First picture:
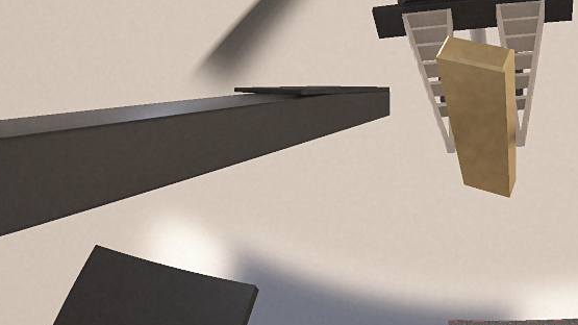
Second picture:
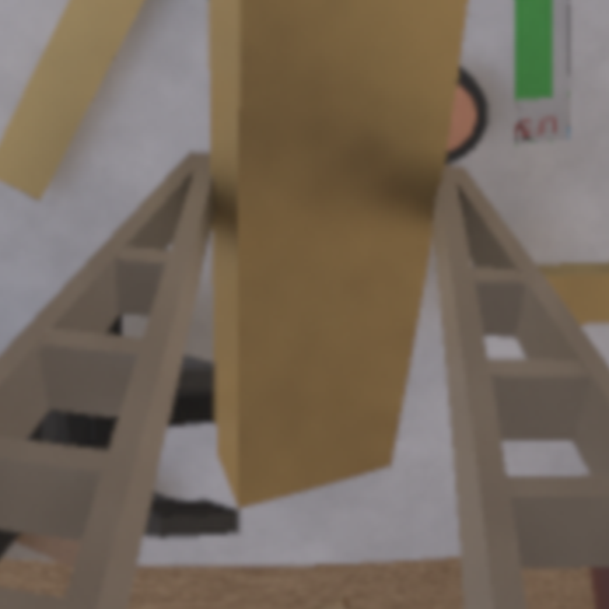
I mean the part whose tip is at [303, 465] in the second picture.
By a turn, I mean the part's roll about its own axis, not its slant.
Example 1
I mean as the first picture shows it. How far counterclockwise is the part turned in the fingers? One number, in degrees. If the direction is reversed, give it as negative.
-24
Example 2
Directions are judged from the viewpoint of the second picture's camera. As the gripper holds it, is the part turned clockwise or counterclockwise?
Counterclockwise
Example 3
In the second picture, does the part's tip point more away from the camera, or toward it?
Away
